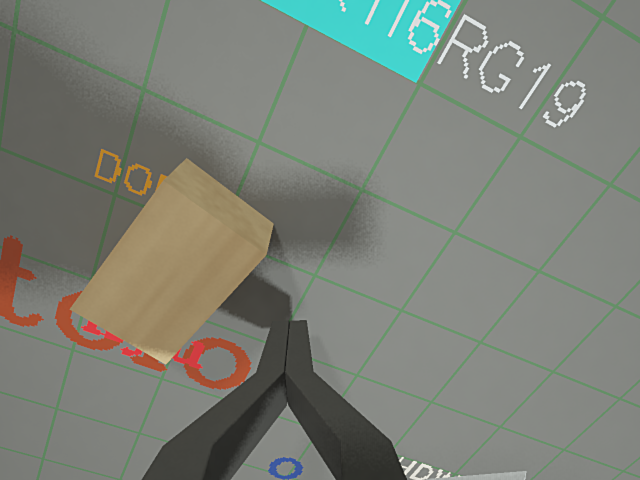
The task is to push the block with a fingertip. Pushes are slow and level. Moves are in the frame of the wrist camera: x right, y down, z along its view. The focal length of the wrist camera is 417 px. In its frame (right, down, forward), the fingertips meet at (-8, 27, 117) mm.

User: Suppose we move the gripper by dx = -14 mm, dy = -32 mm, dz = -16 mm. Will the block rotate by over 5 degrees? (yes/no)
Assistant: yes
